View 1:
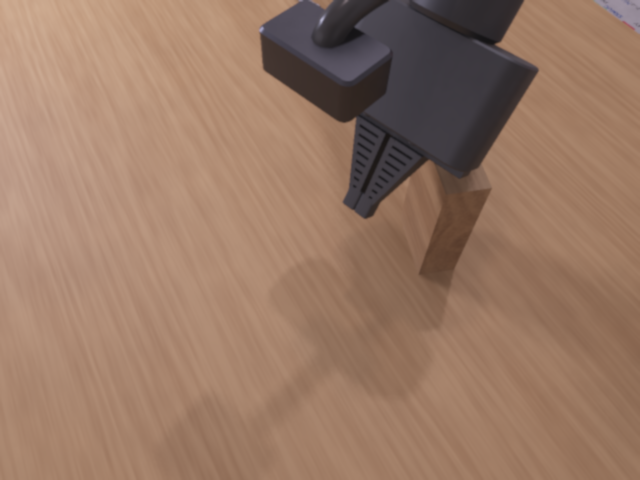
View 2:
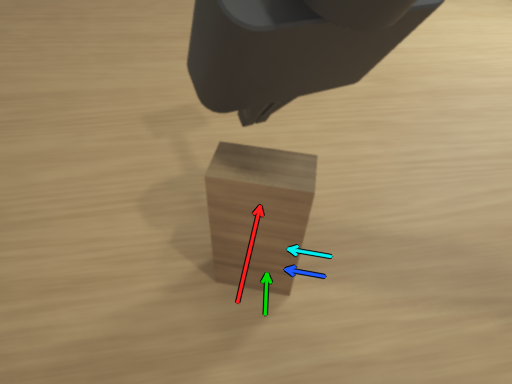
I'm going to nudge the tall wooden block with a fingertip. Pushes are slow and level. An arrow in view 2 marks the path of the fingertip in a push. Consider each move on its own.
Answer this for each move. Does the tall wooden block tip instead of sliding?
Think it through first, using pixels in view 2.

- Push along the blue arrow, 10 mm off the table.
Center of mass: (259, 228)
Path: (324, 276) to (286, 269)
The push is 10 mm up, and the edge of the base is 29 mm past the center of mass.
Tipping takes table friction over about 2.9, and most tables have less.
Answer: No

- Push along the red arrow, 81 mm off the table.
Center of mass: (259, 228)
Path: (237, 302) to (260, 206)
The push is 81 mm up, and the edge of the base is 16 mm past the center of mass.
Tipping takes table friction over about 0.2, and most tables have more.
Answer: Yes
